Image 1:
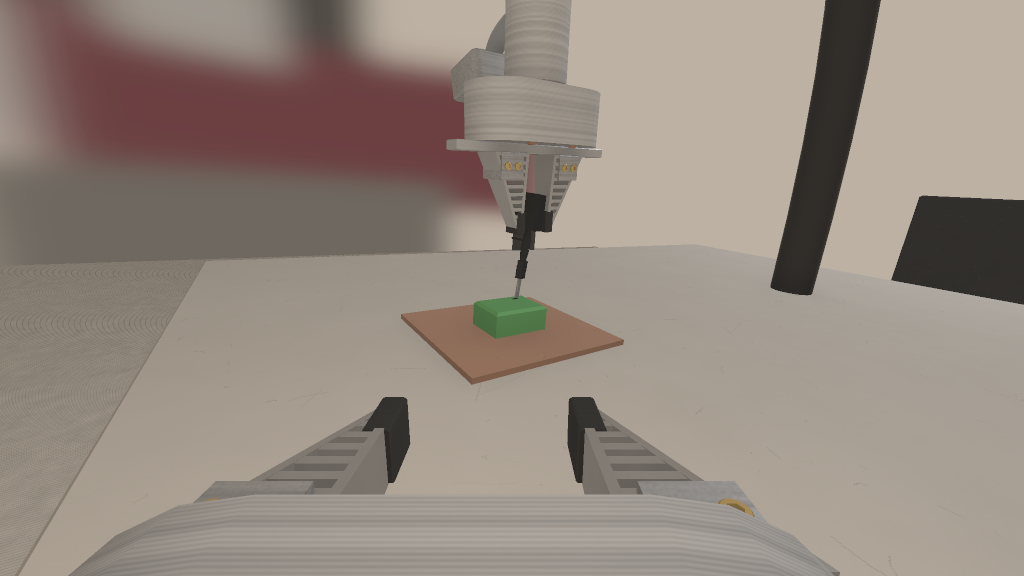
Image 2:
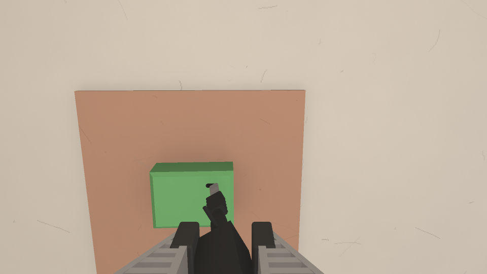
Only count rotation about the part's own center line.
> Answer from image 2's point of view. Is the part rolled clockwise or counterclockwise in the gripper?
counterclockwise
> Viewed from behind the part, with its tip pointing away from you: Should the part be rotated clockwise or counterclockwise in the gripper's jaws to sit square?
clockwise
